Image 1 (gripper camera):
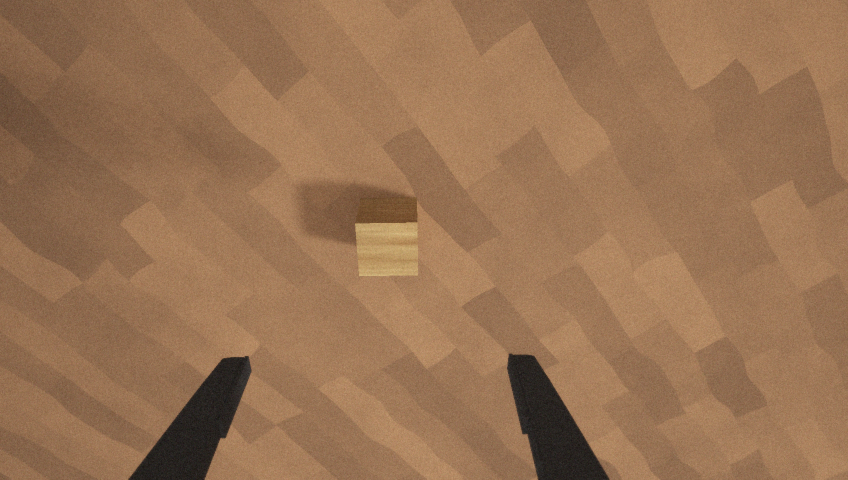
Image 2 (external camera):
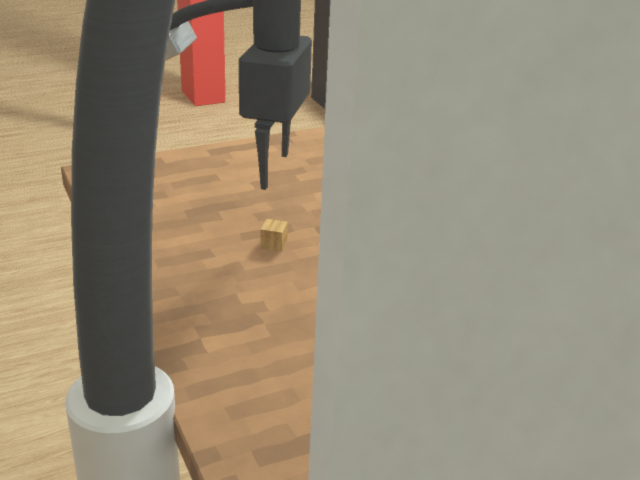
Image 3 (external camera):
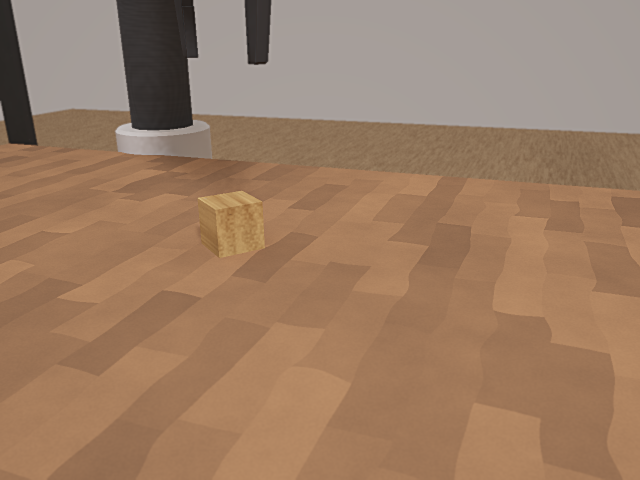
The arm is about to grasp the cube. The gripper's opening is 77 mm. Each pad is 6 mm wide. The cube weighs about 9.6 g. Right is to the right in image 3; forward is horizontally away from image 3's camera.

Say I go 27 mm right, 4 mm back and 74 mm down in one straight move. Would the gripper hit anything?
No.
